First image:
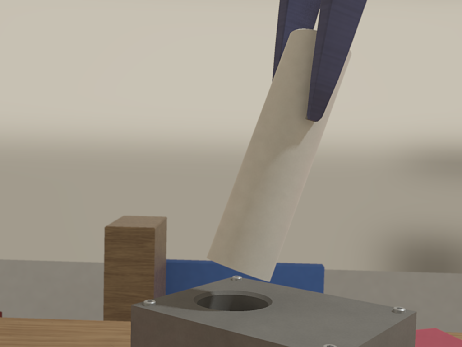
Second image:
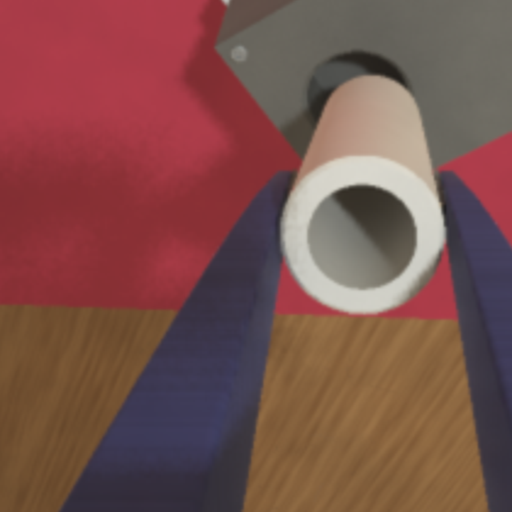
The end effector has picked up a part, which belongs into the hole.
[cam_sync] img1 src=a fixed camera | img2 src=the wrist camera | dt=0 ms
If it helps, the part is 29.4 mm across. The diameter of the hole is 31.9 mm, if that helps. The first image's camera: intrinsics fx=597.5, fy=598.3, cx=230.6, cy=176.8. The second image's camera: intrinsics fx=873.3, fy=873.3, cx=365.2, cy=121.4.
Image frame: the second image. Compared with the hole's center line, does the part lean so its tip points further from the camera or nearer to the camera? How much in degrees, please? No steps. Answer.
further, 21°

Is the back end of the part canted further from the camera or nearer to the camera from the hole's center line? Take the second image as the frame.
nearer

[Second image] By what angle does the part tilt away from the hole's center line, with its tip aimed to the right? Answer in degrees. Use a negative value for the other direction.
1

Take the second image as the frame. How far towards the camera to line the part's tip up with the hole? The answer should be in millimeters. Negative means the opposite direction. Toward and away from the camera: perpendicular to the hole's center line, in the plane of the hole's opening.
0
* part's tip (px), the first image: (237, 269)
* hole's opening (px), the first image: (232, 300)
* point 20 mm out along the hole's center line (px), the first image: (234, 255)
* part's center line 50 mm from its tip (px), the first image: (277, 162)
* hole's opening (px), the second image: (357, 100)
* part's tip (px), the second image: (371, 124)
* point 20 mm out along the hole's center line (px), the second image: (357, 134)
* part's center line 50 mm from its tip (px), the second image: (368, 162)
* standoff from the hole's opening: 15 mm
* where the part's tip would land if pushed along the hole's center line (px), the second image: (371, 99)
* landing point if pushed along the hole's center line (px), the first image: (237, 302)
